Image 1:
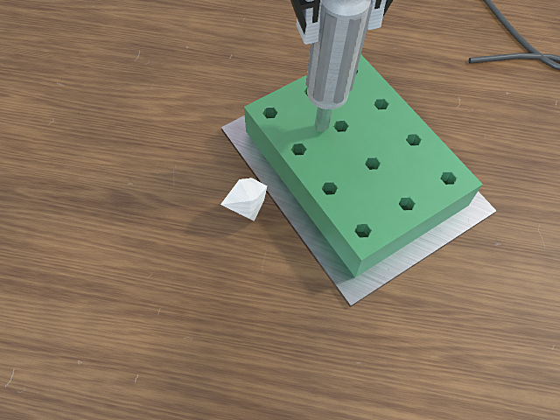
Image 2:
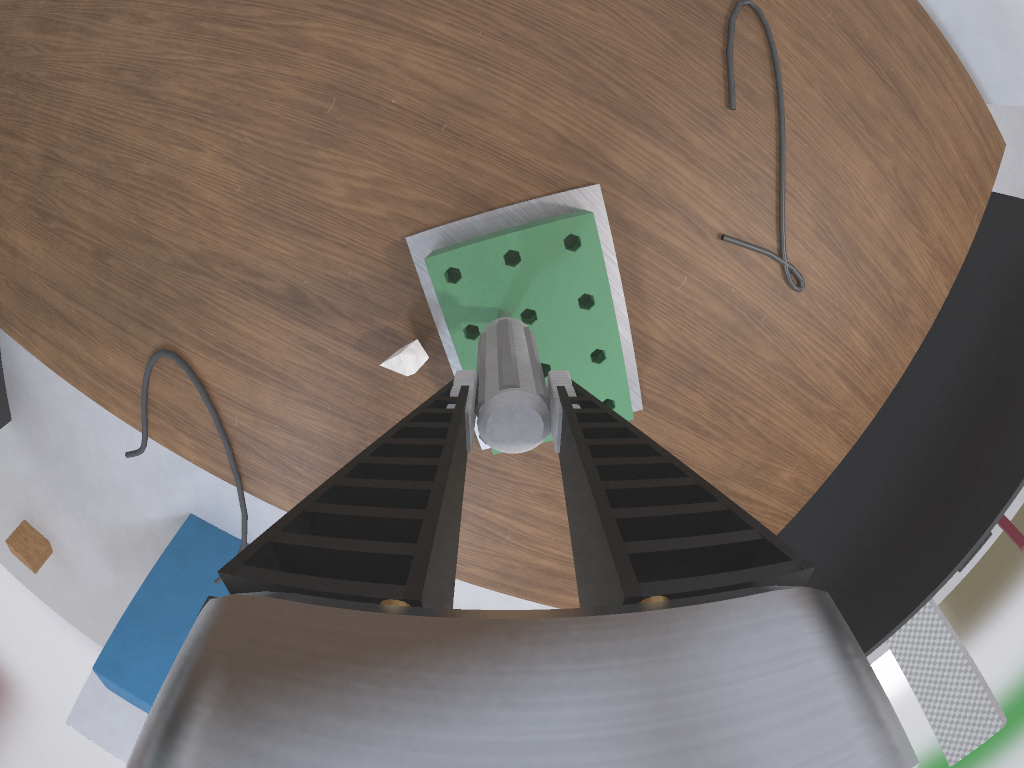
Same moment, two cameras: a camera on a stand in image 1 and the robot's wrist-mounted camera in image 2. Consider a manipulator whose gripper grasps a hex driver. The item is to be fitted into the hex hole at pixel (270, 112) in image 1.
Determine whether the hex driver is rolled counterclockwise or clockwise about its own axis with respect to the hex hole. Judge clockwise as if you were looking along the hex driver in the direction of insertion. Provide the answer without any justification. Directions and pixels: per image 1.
clockwise

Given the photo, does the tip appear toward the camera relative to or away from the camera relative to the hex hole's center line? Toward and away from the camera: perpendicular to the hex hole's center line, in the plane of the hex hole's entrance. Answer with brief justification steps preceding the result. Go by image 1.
Image 1: tip at [321, 127], hex hole at [270, 112]
Image 2: tip at [504, 317], hex hole at [452, 275]
Let g be the gap along the axis, d the offset away from image 1's camera, and s the offset to the right in image 1
s ≈ 34.8 mm
In image 1 it looks -10.0 mm out along the axis: 0.6 g + 0.79 d - 0.06 s = -10.0
In image 2 it looks 7.2 mm out along the axis: 0.23 g - 0.96 d - 0.16 s = 7.2
Solving: g = 3.3 mm, d = -12.5 mm
So: toward

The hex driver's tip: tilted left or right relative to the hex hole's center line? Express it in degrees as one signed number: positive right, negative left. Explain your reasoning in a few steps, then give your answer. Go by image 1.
Tip at [321, 127]
50 mm back along its center line: [330, 77]
If it were straight, that would be at [327, 76]
The difference has a component of 3.0 px right
At about 1.73 px/mm, that's 3.0 / 1.73 = 1.7 mm
Its back end leans asin(1.7 / 50) = 2° that way, so its tip points left
So: -2

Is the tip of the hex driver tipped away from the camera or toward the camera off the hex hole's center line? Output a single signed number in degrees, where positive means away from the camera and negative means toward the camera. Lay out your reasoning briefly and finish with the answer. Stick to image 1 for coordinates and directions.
If it were straight, the hex driver would be seen about 36° from end-on
It's seen about 35° from end-on
Its back end leans 36 - 35 = 1° toward the camera, so its tip points away from the camera
So: 1
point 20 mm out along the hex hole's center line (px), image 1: [269, 93]
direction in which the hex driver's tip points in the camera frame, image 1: [-0.04, 0.44, 0.90]
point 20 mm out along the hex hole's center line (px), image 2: [448, 283]
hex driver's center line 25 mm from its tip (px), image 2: [505, 333]
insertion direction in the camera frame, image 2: [-0.02, -0.45, 0.90]
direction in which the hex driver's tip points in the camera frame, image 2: [-0.04, -0.47, 0.88]
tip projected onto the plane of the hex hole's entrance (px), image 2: [504, 315]
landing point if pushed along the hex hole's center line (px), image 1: [321, 130]

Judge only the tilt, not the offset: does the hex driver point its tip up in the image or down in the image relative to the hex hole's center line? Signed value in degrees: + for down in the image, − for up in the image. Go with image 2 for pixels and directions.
-1

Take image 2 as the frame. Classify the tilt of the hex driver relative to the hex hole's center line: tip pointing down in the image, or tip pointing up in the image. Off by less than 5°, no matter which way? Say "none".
none

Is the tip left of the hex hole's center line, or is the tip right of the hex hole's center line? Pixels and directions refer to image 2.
right

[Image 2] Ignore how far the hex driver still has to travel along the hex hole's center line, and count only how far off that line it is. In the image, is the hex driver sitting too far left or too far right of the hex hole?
Right

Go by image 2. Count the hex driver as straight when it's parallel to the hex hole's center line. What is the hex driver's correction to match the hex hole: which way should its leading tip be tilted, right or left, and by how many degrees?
Right, 2 degrees

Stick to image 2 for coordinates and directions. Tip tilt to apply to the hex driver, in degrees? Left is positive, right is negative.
-2°
